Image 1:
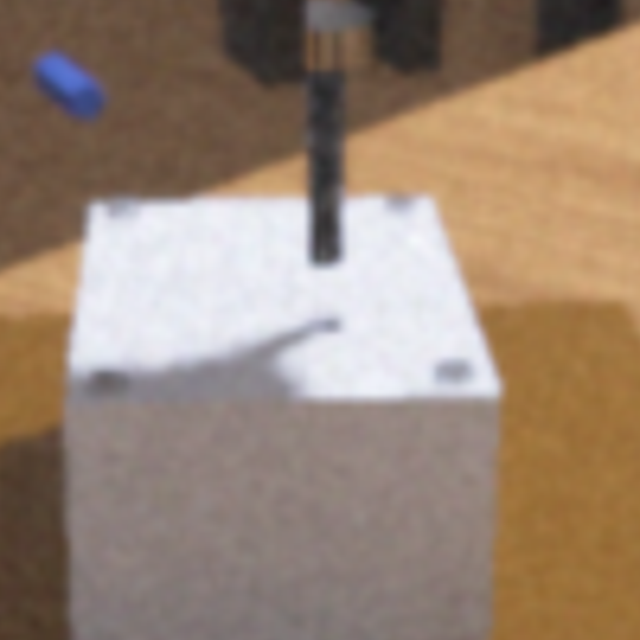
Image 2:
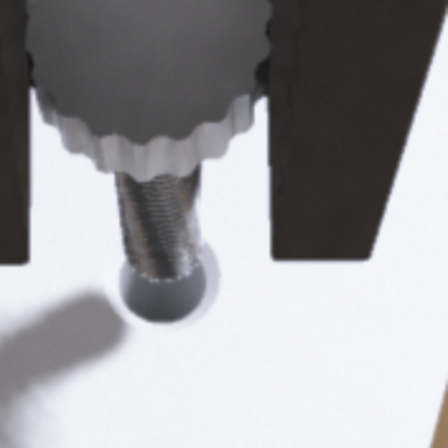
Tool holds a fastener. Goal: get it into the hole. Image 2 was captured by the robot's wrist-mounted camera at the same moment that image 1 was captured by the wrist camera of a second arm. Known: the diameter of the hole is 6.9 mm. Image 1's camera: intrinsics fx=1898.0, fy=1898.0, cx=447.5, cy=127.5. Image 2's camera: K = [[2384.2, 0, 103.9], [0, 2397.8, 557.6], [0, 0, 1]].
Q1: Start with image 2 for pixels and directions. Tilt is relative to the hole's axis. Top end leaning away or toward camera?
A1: toward
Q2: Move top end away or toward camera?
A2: away
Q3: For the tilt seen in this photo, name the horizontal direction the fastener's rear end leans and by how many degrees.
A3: Left, 2°
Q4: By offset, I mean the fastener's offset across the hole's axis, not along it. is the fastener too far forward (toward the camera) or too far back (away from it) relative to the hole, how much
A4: too far forward, 1.5 mm
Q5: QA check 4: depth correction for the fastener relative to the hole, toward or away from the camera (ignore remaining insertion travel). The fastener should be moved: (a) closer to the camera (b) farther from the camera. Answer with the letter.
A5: b
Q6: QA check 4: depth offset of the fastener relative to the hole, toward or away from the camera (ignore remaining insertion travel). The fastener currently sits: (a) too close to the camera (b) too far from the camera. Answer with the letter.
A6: a
